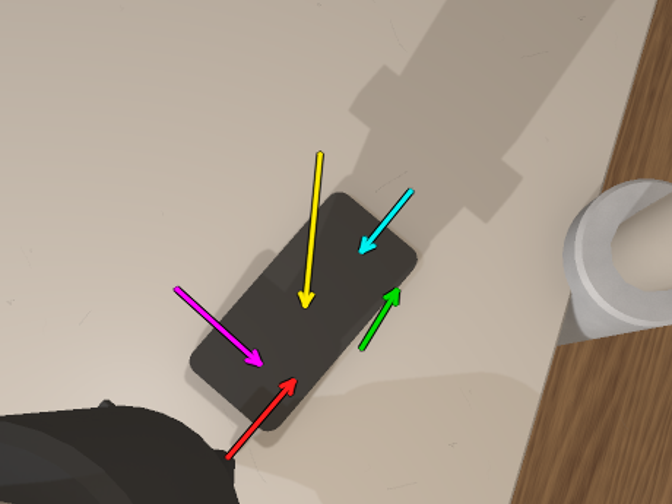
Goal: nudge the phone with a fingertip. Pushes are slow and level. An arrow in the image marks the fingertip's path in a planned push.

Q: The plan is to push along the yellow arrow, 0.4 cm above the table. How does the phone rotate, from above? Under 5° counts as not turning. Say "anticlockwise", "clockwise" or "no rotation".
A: clockwise
